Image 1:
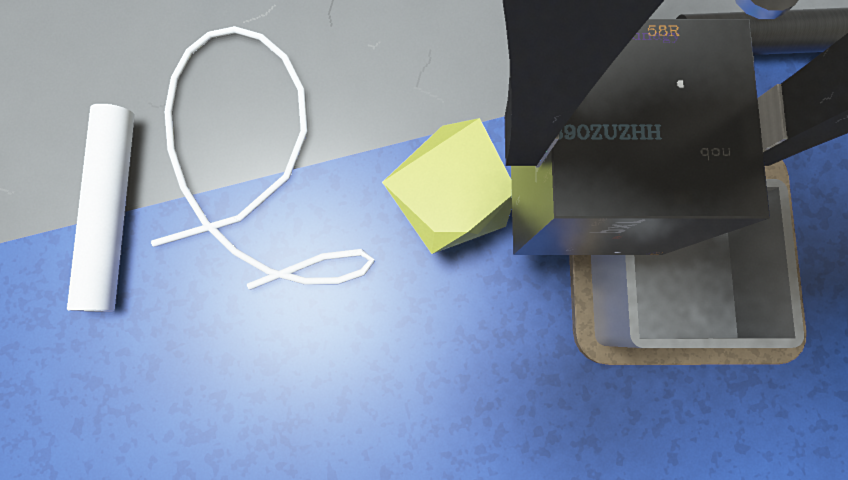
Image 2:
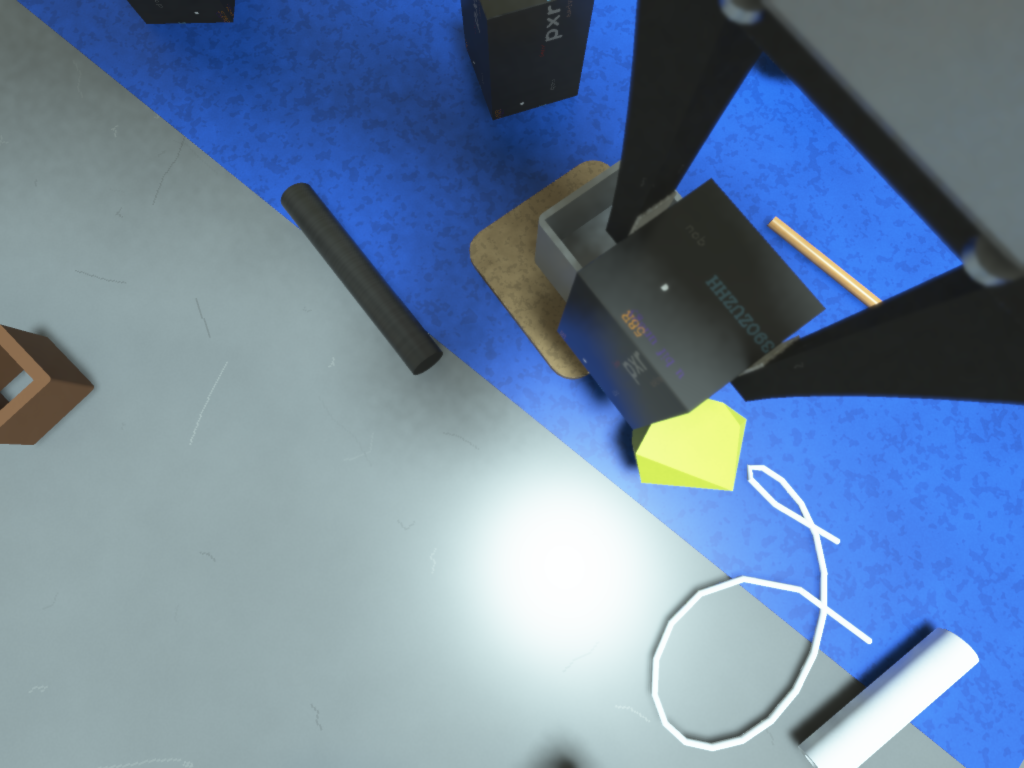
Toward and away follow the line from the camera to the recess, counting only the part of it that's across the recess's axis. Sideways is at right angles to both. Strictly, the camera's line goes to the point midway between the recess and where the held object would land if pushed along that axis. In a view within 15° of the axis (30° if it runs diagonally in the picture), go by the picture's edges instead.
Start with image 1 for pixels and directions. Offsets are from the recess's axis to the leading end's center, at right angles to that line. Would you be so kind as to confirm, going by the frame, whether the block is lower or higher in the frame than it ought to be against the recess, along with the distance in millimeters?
Higher, 34.2 mm
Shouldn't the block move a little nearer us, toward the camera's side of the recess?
No
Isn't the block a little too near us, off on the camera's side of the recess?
Yes
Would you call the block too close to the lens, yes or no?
Yes
